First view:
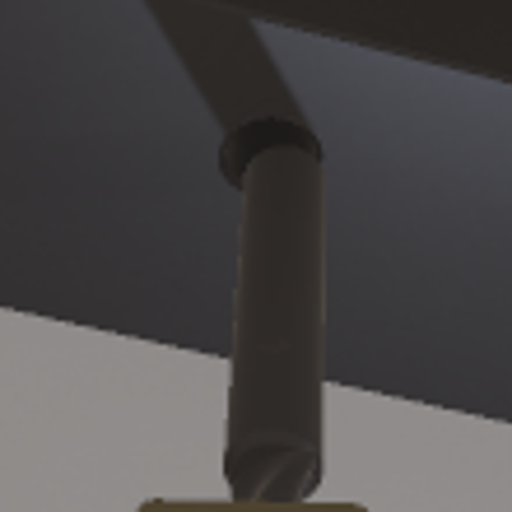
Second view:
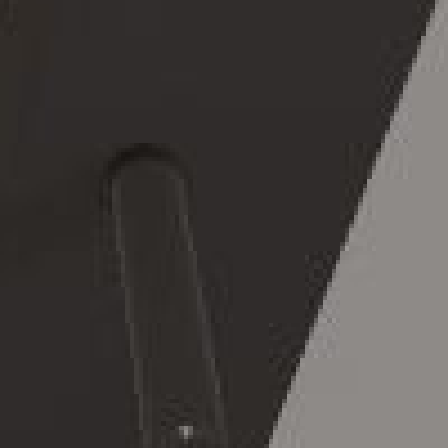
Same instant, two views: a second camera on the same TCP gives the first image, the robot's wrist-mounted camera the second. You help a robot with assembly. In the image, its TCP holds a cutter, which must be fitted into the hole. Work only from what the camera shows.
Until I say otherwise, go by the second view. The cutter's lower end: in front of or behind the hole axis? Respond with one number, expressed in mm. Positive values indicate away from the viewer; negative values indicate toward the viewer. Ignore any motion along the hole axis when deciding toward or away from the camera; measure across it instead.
-0.8
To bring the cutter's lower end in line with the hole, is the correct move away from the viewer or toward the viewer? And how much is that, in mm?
Away, 0.8 mm
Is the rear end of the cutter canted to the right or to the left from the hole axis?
Left
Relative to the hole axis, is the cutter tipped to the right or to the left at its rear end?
Left
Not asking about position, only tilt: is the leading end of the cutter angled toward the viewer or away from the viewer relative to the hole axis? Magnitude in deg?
Toward, 1°
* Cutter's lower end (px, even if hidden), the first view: (285, 176)
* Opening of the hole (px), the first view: (270, 157)
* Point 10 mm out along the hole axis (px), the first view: (275, 259)
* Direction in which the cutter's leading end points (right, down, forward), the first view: [0.07, -0.48, 0.87]
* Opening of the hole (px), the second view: (140, 180)
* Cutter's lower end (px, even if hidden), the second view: (145, 184)
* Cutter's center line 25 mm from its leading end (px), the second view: (181, 414)
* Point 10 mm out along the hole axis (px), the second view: (169, 254)
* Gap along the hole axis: 2.0 mm
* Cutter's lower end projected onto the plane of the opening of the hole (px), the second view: (140, 170)
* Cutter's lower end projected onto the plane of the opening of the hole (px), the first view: (283, 157)
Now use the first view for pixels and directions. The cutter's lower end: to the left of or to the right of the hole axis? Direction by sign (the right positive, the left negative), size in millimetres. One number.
0.9
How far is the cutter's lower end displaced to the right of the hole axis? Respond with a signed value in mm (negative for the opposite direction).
0.9
